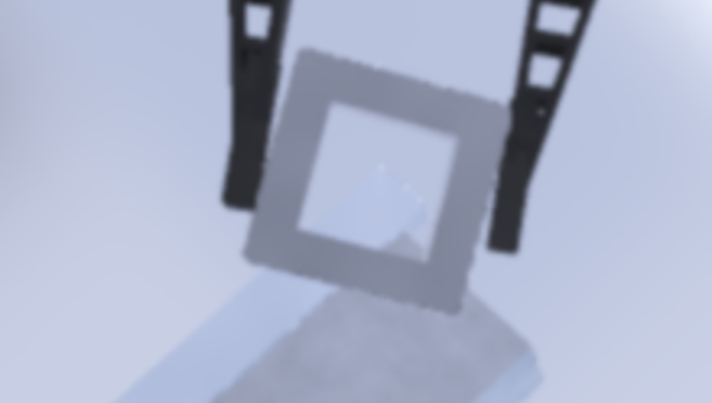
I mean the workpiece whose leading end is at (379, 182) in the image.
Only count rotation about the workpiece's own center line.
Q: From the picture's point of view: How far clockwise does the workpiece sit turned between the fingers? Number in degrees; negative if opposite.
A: 6
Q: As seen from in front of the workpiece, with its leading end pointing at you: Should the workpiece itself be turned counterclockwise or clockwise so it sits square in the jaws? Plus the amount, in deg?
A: 6° counterclockwise
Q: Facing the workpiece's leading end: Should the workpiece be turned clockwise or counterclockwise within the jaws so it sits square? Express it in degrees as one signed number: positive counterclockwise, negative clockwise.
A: 6
